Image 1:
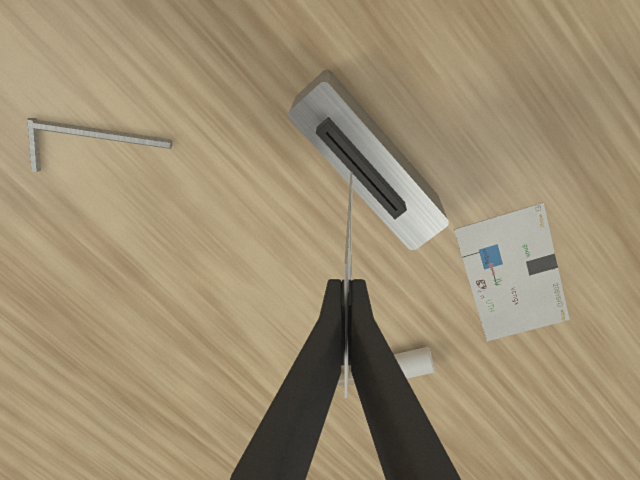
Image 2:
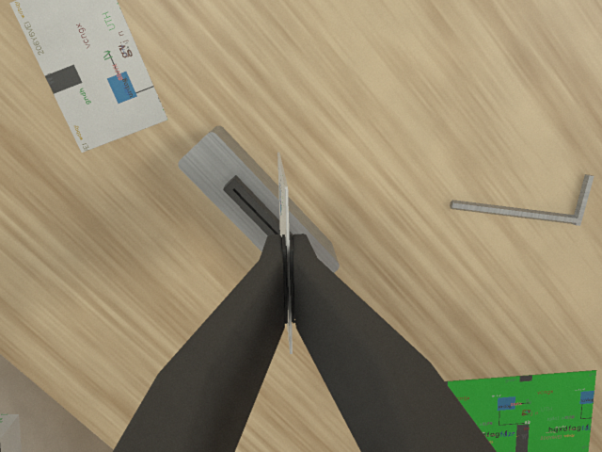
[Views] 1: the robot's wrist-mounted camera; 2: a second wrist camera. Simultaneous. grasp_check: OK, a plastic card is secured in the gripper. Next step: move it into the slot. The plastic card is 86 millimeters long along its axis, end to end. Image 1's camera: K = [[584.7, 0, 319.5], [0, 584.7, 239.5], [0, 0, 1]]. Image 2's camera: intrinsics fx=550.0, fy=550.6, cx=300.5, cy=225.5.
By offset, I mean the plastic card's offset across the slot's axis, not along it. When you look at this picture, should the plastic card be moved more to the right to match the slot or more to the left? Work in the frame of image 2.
left
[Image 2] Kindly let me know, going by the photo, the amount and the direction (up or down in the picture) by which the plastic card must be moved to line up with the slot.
Down, 16.1 mm
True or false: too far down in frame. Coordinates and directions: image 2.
False
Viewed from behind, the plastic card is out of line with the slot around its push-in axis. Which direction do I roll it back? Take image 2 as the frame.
Counterclockwise
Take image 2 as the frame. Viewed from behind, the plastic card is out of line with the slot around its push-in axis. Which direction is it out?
Clockwise
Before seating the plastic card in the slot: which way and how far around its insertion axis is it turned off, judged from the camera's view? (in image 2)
clockwise 41°
